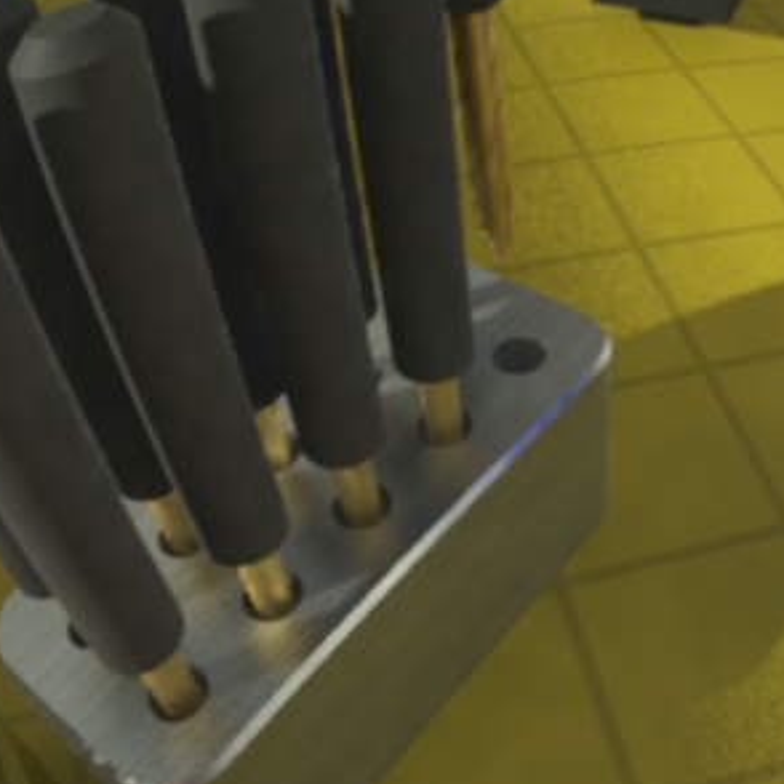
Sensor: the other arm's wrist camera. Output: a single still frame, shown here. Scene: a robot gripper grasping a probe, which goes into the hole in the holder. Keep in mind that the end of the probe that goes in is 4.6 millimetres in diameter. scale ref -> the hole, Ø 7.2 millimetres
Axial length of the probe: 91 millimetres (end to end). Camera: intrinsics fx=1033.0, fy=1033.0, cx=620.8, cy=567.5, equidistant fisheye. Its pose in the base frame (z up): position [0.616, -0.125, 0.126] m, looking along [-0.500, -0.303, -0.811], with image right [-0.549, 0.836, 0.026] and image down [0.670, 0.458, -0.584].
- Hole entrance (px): (518, 355)
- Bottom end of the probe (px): (501, 264)
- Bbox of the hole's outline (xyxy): [491, 337, 546, 374]
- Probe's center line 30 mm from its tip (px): (472, 30)
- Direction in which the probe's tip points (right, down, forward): [0.04, 0.63, 0.77]
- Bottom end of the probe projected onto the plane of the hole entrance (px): (508, 364)
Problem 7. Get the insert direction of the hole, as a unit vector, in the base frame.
[0.00, 0.00, -1.00]
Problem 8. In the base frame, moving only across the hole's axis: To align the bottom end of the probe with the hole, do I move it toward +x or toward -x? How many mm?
-x, 2.1 mm
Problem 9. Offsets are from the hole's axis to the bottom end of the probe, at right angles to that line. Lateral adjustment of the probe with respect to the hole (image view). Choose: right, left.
Right
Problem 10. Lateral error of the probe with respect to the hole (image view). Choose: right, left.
Left
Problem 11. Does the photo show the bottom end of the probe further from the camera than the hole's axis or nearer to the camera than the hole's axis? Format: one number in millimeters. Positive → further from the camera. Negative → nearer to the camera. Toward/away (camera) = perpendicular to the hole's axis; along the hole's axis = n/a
-1.6
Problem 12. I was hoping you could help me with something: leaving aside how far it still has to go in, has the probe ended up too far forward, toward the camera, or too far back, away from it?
forward
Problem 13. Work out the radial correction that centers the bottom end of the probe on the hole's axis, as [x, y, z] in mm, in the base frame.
[-2.1, 0.0, 0.0]
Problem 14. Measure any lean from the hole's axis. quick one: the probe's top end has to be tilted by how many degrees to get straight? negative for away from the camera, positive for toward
+3.9°
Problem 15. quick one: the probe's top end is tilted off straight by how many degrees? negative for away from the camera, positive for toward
-3.9°
